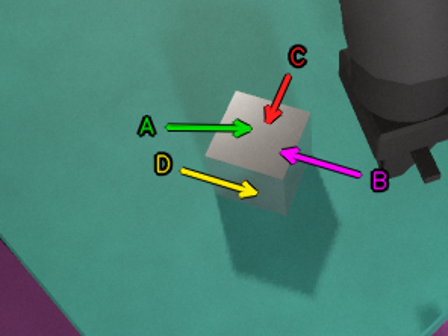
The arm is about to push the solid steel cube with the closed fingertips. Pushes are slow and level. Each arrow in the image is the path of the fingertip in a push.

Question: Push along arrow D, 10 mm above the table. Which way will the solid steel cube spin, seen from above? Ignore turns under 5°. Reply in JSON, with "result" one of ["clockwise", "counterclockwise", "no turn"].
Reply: {"result": "counterclockwise"}
